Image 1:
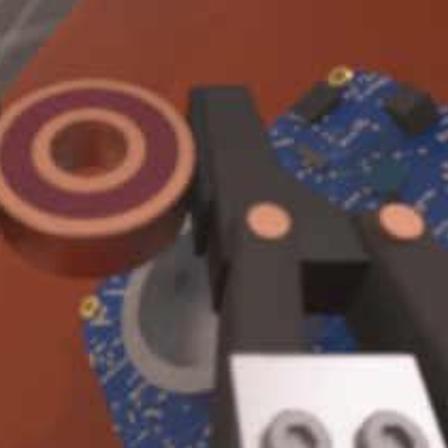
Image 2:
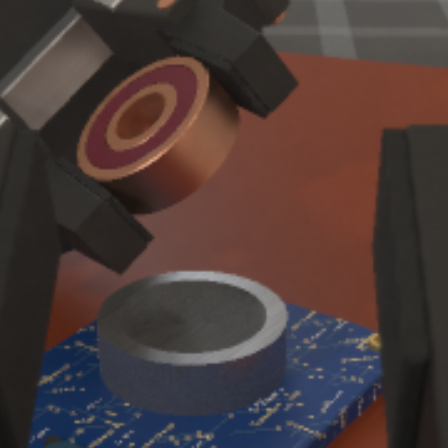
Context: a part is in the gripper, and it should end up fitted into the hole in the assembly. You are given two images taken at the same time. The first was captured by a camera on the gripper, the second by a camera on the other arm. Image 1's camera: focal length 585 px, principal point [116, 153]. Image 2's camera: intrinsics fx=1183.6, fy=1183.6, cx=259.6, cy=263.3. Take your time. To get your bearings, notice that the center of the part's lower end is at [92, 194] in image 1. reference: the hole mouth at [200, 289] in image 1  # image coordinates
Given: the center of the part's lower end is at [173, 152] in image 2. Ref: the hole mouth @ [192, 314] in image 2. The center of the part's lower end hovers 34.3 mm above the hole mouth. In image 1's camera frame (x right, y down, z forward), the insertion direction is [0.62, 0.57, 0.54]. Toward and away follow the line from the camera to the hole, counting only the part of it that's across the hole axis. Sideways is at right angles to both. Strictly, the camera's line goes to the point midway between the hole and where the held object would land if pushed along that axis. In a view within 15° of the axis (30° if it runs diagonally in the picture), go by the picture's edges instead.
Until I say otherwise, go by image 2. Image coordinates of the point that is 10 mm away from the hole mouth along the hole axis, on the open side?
[191, 269]

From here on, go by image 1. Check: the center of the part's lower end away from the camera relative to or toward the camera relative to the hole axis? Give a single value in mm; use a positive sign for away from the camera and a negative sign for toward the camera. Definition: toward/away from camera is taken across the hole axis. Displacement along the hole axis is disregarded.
-3.0

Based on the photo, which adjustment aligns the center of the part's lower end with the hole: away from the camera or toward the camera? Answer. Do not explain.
away

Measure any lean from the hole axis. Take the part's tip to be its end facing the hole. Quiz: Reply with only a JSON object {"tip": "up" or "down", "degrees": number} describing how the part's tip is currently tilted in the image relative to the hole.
{"tip": "down", "degrees": 27.1}

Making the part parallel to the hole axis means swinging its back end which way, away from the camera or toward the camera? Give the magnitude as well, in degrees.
away, 27.4°

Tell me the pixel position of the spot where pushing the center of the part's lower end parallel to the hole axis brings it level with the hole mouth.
[213, 294]

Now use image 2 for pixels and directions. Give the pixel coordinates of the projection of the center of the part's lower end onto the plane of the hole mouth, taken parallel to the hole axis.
[177, 313]

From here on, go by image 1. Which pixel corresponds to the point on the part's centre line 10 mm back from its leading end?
[89, 148]

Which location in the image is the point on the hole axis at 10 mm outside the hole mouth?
[170, 264]

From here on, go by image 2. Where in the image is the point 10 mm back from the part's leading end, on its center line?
[141, 116]

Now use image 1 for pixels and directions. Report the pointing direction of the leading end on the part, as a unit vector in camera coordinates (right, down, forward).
[0.01, 0.68, 0.73]

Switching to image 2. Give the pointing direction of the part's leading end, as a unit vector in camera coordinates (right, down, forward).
[0.53, 0.58, 0.62]

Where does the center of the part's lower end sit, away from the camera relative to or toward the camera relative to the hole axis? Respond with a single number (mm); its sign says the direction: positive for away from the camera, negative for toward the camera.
+0.6
